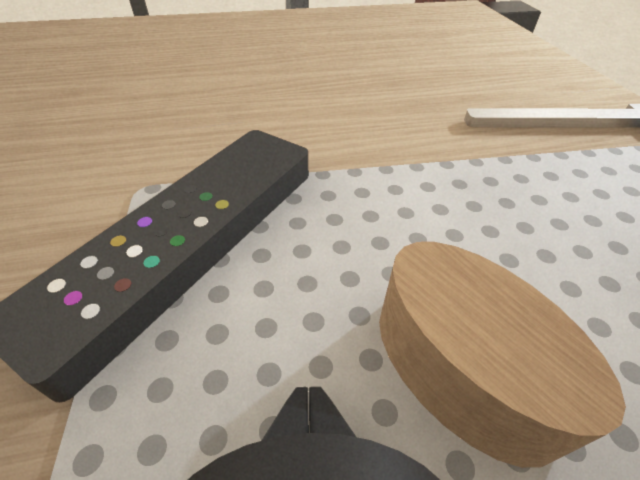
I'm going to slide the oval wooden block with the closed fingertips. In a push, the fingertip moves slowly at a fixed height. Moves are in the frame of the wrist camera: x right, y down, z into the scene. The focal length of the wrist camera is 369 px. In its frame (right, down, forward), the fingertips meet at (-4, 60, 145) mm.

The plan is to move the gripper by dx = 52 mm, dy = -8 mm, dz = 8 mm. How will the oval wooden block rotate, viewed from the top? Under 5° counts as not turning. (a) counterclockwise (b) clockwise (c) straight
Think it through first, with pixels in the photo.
The push goes from (308, 393) to (435, 366).
In the photo, it goes mostly right.
The center of mass is at (475, 346). Projected to the push's height, it's at (465, 360).
The push's line passes through the center of mass.
Pushing right, through the center of mass, slides it with almost no turn.
Answer: c
